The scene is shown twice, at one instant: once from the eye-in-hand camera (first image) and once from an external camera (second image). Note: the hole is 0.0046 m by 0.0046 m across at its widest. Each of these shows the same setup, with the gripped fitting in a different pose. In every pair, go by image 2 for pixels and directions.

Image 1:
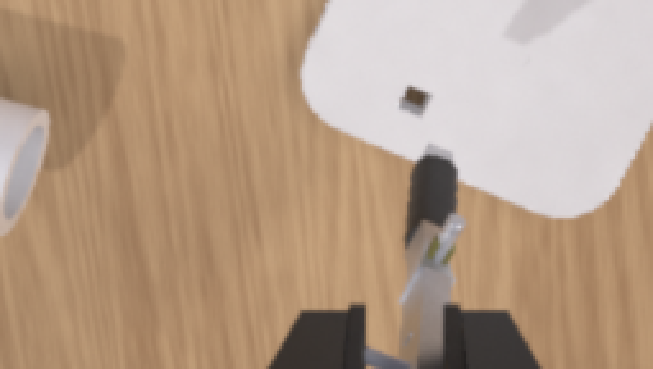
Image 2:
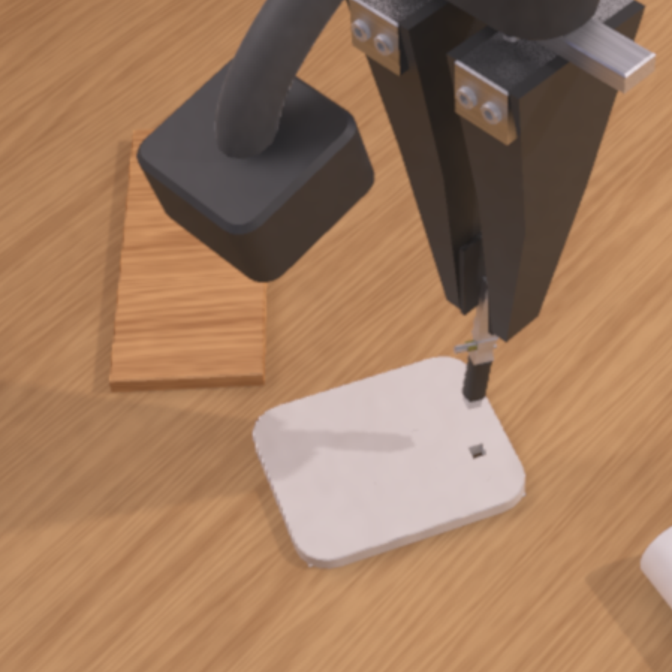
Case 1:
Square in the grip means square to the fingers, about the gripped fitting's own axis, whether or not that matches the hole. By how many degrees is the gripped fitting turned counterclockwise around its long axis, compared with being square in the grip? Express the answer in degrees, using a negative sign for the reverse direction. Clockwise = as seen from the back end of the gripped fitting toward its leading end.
-24
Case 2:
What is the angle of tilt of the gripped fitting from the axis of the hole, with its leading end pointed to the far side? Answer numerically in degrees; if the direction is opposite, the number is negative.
-3
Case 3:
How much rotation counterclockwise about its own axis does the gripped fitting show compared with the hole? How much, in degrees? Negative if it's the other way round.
0
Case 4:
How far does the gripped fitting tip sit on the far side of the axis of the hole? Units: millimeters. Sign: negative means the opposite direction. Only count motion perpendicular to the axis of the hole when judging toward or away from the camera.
+3
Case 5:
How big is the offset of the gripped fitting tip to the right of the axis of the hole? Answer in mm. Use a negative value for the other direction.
-2

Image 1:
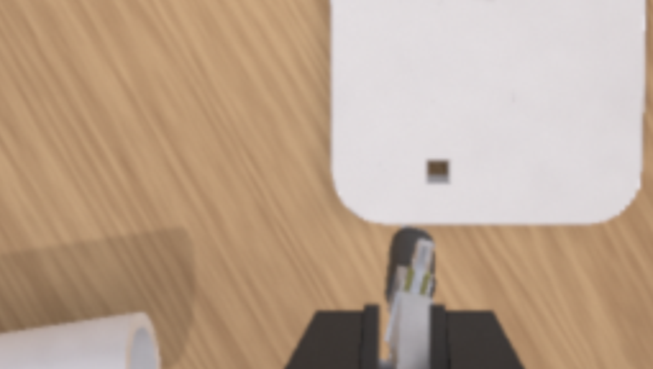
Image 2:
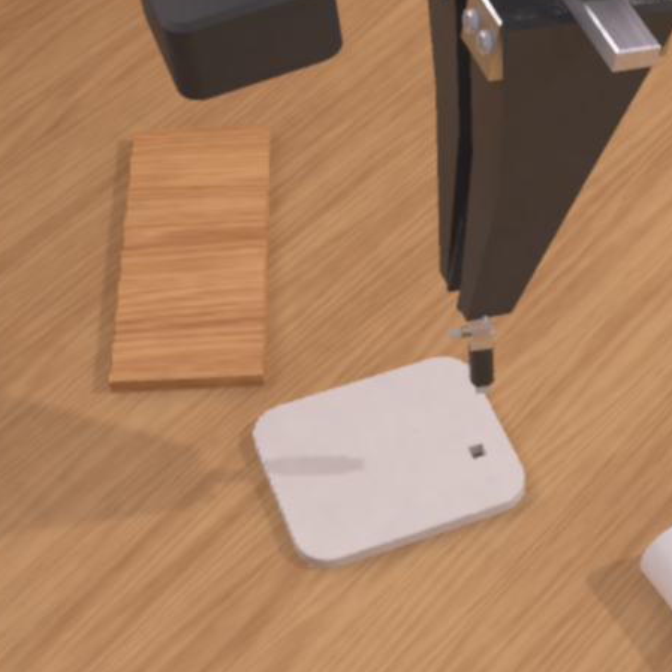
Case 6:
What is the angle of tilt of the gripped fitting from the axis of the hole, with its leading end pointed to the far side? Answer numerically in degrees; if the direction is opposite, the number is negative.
+2
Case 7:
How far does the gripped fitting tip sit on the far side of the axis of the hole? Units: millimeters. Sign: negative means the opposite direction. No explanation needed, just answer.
-5
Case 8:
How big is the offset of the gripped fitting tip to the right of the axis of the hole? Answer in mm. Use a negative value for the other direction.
+2
